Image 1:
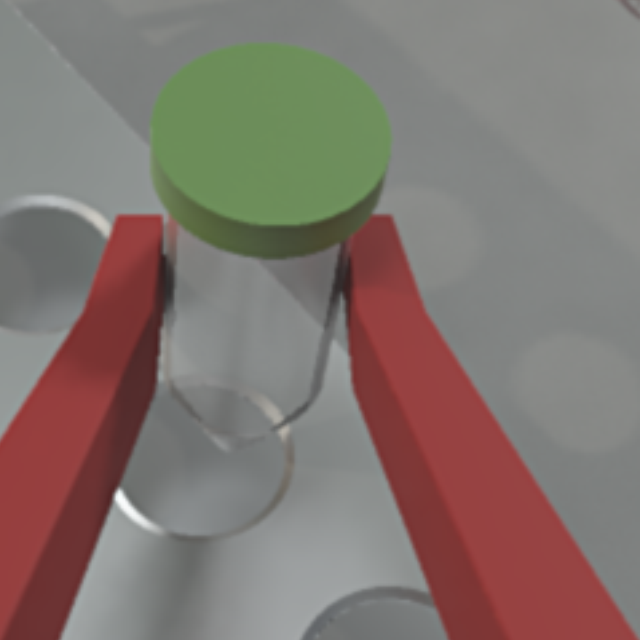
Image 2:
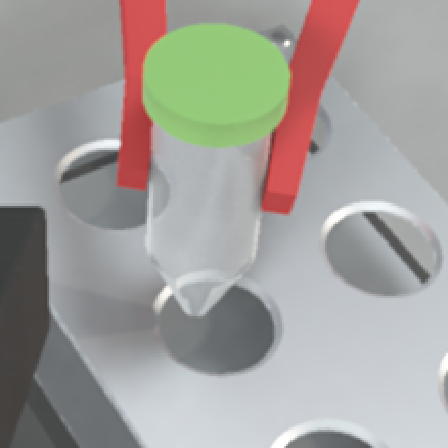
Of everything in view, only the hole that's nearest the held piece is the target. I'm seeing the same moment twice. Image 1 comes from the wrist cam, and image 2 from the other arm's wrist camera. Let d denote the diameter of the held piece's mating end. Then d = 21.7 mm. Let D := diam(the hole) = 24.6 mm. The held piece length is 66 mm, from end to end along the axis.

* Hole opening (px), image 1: (199, 454)
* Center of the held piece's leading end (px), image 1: (234, 436)
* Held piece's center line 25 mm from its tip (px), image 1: (246, 338)
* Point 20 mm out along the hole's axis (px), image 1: (199, 380)
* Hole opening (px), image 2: (217, 322)
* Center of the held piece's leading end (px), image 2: (195, 306)
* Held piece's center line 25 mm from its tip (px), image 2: (203, 224)
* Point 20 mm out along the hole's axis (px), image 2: (228, 259)
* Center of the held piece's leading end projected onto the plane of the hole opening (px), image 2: (193, 320)
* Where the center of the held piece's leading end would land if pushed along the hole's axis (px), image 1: (234, 452)

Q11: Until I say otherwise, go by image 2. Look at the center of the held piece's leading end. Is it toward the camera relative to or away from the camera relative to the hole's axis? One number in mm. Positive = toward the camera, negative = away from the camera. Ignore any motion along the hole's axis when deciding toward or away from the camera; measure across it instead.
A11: 0.5

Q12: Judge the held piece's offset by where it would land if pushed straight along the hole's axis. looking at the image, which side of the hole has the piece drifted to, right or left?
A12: left

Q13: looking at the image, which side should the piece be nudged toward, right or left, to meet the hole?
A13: right

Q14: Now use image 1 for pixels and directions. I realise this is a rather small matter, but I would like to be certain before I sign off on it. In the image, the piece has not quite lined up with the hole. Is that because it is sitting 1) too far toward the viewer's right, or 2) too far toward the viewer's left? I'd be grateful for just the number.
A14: 1

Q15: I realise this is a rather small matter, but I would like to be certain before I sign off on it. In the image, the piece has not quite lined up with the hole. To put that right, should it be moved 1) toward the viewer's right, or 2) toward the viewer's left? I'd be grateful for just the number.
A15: 2

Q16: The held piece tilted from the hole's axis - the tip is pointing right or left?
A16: Left

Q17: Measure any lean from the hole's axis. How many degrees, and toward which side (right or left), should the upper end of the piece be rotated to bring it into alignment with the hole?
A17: 2.3° to the left
